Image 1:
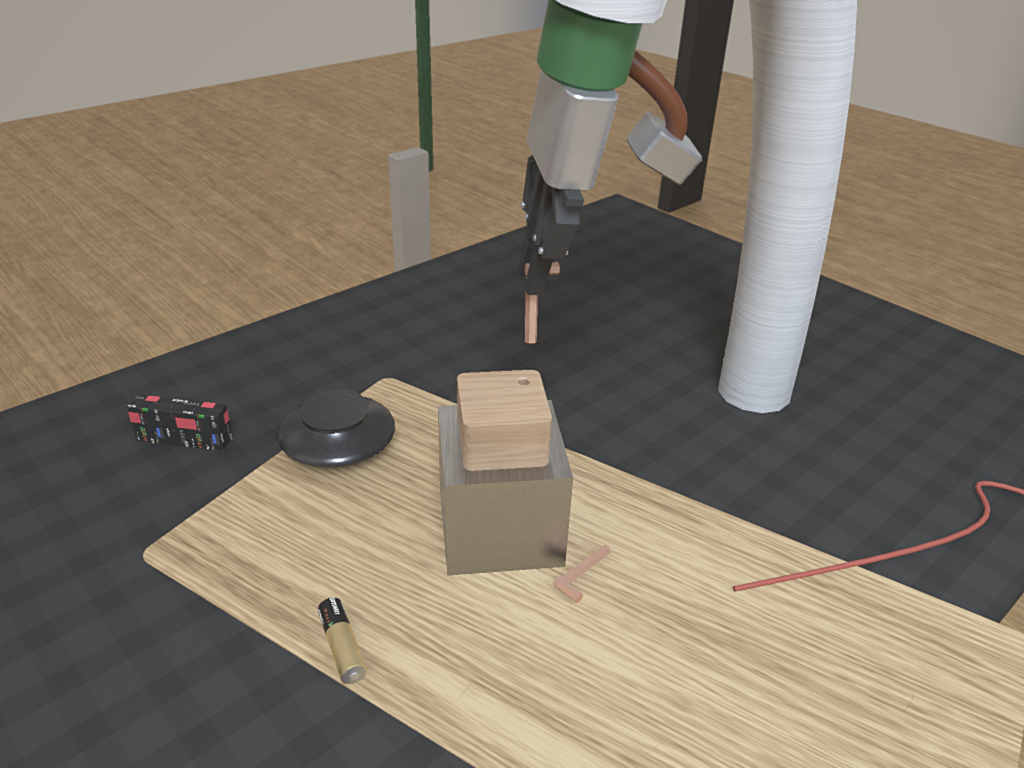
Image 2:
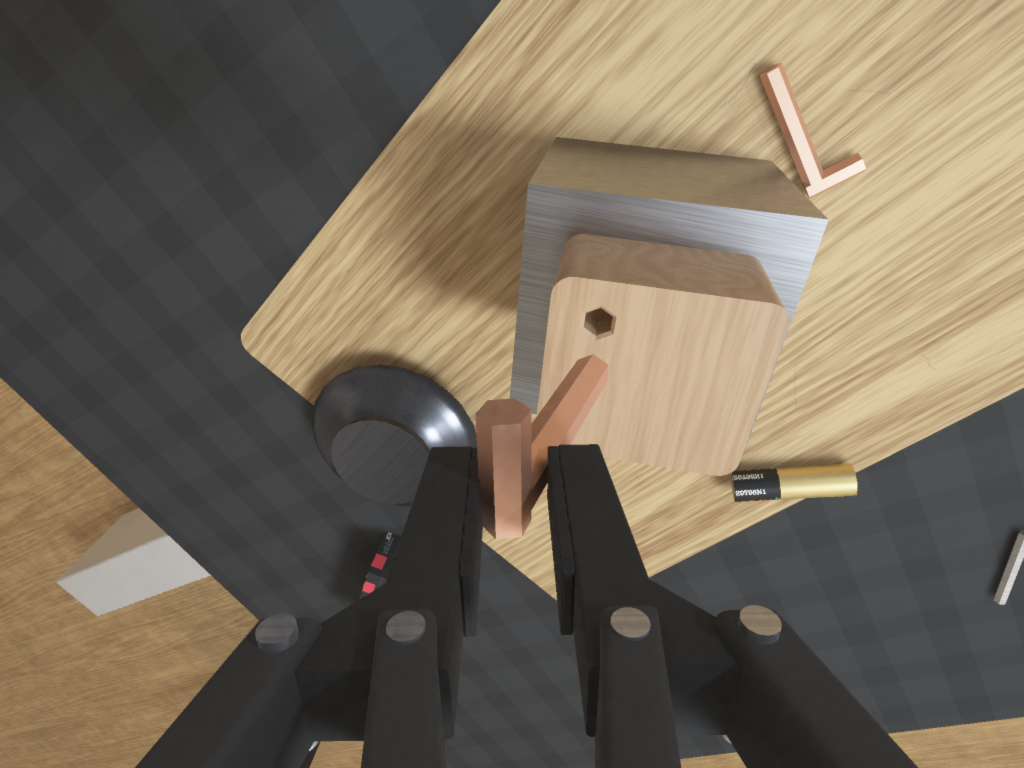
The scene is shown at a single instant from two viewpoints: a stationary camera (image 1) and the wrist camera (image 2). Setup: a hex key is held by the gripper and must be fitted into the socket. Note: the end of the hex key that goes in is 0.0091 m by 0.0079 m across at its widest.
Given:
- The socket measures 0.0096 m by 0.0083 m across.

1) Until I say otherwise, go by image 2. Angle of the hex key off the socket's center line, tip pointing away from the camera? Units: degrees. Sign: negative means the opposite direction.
2
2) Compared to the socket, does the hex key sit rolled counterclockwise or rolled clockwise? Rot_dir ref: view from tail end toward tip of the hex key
Counterclockwise
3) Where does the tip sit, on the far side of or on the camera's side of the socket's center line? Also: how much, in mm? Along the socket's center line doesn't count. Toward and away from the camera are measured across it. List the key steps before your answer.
Image 2: tip at (593, 369), socket at (598, 323)
Image 1: tip at (530, 342), socket at (523, 381)
Let g be the gap along the axis, d the offset away from image 2's camera, and s the offset to the right in image 2
s ≈ 0.0 mm
In image 2 it looks 11.5 mm out along the axis: 0.43 g + 0.9 d = 11.5
In image 1 it looks 29.3 mm out along the axis: 0.83 g - 0.12 d - 0.55 s = 29.3
Solving: g = 34.7 mm, d = -3.8 mm
Final answer: Camera's side, 3.8 mm
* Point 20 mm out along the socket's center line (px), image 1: (524, 359)
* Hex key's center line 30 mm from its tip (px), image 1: (531, 302)
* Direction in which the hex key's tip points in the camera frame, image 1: [-0.01, 0.93, 0.36]
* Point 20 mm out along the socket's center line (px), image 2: (594, 354)
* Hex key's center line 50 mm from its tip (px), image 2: (516, 487)
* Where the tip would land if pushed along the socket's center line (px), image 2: (599, 311)
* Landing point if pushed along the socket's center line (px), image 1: (528, 380)
